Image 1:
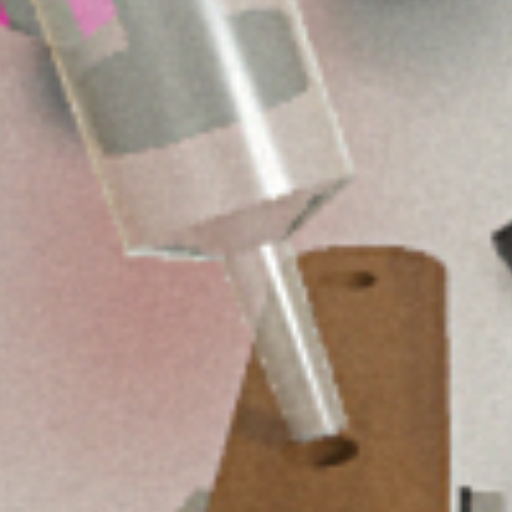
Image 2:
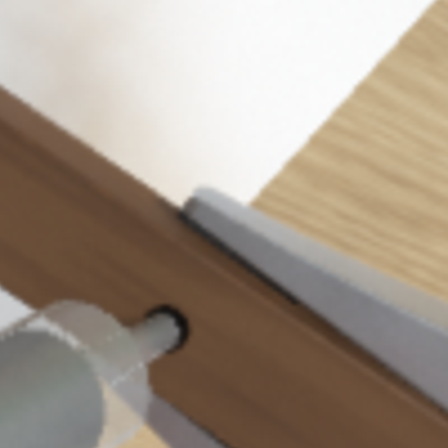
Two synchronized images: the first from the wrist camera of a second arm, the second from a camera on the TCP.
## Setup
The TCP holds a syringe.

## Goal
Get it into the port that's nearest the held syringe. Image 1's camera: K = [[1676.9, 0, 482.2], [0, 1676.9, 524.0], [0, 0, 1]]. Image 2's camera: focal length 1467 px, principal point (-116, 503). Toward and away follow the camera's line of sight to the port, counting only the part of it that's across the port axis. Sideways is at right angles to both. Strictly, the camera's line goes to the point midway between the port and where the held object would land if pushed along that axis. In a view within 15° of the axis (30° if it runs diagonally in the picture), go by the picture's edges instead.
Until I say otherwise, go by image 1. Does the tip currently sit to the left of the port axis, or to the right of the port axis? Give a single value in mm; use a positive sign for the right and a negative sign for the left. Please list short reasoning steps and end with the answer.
Tip at (321, 433), port at (319, 450)
Gap along the axis ≈ 1.5 mm
Pushed straight in, it lands at (321, 450)
Its miss has a component of 2.5 px to the right
Scale that way ≈ 11.97 px/mm
Offset = 2.5 / 11.97 = 0.2 mm
Final answer: 0.2

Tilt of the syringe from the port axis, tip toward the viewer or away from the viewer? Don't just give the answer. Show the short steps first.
If it were straight, the syringe would be seen about 66° from end-on
It's seen about 86° from end-on
Its rear end leans 86 - 66 = 20° away from the viewer, so its tip points toward the viewer
Final answer: toward
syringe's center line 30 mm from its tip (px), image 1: (194, 83)
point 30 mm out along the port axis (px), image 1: (299, 90)
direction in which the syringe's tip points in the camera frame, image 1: [0.32, 0.93, 0.16]
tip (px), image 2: (163, 330)
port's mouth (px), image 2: (164, 329)
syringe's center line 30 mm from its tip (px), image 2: (29, 406)
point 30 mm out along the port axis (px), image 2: (132, 391)
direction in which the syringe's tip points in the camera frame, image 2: [0.66, -0.38, 0.65]
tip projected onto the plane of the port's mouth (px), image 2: (164, 328)

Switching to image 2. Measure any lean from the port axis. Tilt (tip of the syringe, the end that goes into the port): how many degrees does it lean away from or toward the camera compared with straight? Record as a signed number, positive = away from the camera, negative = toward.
-17°

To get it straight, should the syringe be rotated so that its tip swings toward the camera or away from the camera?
Away from the camera
